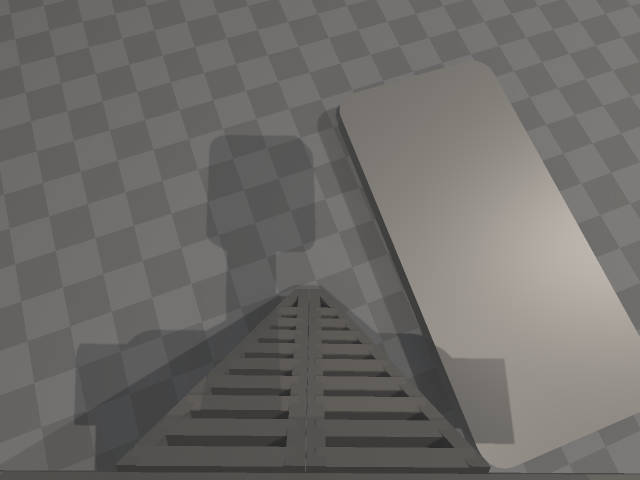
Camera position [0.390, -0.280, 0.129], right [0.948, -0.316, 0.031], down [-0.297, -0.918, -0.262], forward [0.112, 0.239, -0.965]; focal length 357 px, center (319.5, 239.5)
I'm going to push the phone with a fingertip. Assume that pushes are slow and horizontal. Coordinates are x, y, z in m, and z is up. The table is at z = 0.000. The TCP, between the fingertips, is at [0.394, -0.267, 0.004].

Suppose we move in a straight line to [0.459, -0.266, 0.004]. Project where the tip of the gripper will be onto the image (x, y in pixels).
[474, 238]

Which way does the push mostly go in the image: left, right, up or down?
right

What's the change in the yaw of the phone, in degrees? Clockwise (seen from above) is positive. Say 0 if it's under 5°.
0
